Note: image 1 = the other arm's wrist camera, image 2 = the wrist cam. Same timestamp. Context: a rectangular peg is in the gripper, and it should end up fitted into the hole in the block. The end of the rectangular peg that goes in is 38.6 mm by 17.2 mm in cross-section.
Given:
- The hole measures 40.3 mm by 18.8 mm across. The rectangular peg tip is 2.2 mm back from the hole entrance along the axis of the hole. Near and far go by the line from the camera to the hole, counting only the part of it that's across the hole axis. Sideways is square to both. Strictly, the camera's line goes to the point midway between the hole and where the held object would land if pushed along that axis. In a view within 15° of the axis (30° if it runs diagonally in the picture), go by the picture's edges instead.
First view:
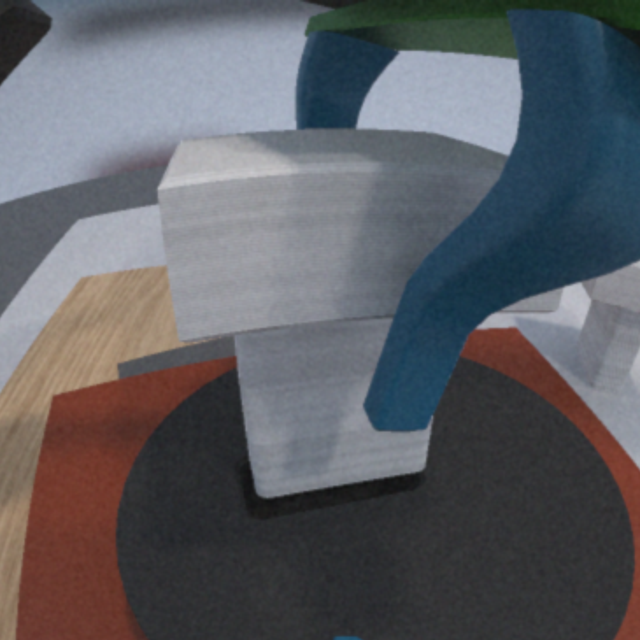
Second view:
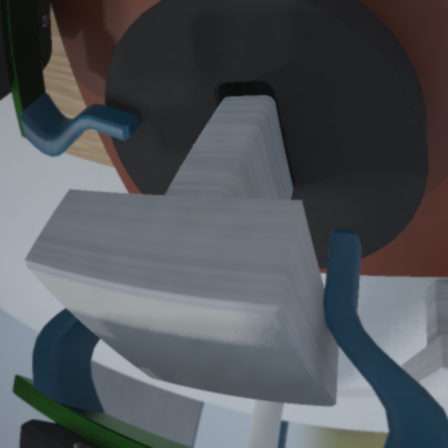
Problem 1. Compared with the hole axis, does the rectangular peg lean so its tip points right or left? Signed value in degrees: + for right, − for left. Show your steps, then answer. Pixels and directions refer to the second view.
Tip at (258, 149)
50 mm back along its center line: (208, 286)
If it were straight, that would be at (198, 284)
The difference has a component of 10.3 px right
At about 4.34 px/mm, that's 10.3 / 4.34 = 2.4 mm
Its tail end leans asin(2.4 / 50) = 3° that way, so its tip points left
Answer: -3

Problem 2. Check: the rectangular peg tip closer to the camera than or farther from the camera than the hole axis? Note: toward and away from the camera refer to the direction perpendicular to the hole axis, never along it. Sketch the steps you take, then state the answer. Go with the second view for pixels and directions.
The second view: tip at (258, 149), hole at (255, 139)
The first view: tip at (336, 458), hole at (329, 471)
Let g be the gap along the axis, d the offset away from the second view's camera, and s the offset to the right in the second view
s ≈ 2.4 mm
In the second view it looks 2.1 mm out along the axis: 0.68 g + 0.74 d - 0.01 s = 2.1
In the first view it looks 3.0 mm out along the axis: 0.7 g - 0.25 d + 0.67 s = 3.0
Solving: g = 2.3 mm, d = 0.8 mm
Answer: farther

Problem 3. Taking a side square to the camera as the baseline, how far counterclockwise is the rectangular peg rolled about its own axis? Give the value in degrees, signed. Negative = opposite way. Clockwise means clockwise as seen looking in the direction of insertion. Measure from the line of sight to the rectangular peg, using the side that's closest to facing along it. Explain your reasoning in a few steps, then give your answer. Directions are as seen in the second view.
Across its tip, its midline runs from (234, 149) to (284, 149)
Square to the camera, that would run from (234, 138) to (283, 160)
So it's rolled about 31° counterclockwise
Answer: +31

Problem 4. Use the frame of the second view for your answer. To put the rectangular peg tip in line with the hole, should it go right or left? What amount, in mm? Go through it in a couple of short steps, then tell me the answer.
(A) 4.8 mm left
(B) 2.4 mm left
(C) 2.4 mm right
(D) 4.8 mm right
Tip at (258, 149), hole at (255, 139)
Gap along the axis ≈ 2.2 mm
Pushed straight in, it lands at (261, 145)
Its miss has a component of 7.5 px right
Scale that way ≈ 3.08 px/mm
Offset = 7.5 / 3.08 = 2.4 mm
Answer: B

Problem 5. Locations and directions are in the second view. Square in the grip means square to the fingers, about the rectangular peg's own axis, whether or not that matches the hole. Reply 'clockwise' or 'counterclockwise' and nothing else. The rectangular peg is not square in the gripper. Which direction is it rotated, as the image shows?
clockwise

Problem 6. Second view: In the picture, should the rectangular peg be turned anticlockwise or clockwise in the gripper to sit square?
anticlockwise
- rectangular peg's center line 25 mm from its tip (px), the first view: (337, 363)
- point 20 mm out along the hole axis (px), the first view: (329, 402)
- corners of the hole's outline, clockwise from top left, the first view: (236, 459), (398, 431), (425, 484), (248, 520)
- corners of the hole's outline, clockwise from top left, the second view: (214, 84), (270, 82), (294, 187), (245, 185)
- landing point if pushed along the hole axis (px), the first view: (336, 465)
